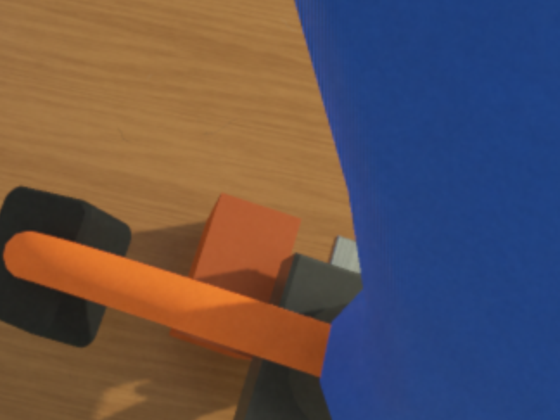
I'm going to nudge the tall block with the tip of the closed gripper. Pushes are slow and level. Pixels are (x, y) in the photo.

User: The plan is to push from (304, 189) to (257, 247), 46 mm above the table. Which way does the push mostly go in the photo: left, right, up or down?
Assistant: down

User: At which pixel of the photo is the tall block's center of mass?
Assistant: (229, 282)

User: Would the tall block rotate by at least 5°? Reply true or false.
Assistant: false
